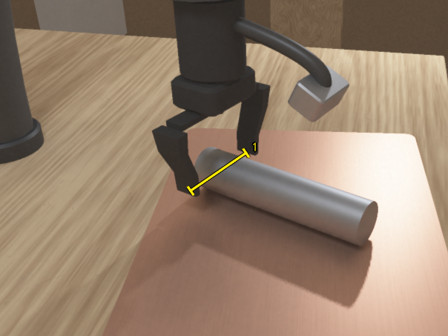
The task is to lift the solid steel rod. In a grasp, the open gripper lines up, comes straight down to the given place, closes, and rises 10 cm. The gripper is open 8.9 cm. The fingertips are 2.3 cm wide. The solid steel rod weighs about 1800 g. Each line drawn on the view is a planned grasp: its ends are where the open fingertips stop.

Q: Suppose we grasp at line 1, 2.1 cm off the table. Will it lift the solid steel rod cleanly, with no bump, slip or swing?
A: No.
